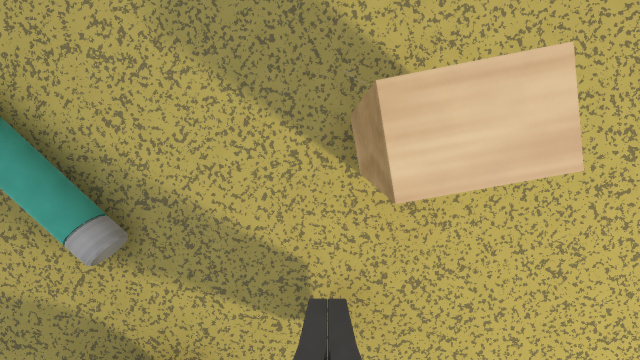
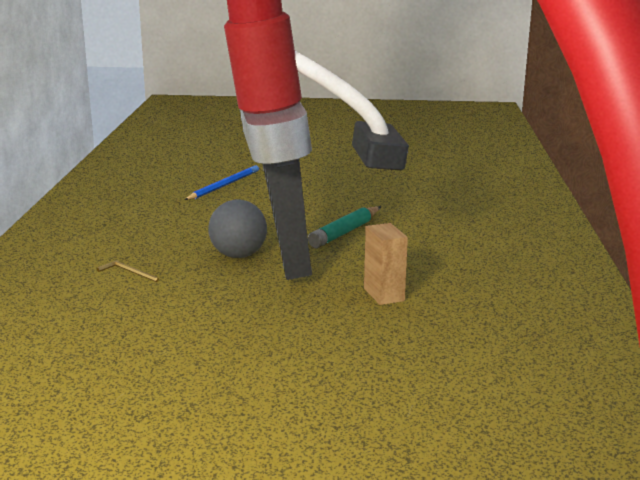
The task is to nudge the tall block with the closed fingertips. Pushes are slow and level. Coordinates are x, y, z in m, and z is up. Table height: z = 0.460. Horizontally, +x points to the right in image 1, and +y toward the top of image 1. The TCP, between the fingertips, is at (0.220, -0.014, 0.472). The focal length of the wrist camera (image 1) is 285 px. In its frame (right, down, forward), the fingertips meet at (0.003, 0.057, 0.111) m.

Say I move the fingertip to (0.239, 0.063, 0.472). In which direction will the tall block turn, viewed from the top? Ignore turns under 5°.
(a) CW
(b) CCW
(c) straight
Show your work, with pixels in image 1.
The push goes from (327, 324) to (379, 125).
In image 1, it goes mostly up.
The center of mass is at (425, 133). Projected to the push's height, it's at (408, 135).
The push's line passes left of the center of mass.
Pushing up, left of the center of mass, turns it clockwise.
Answer: a
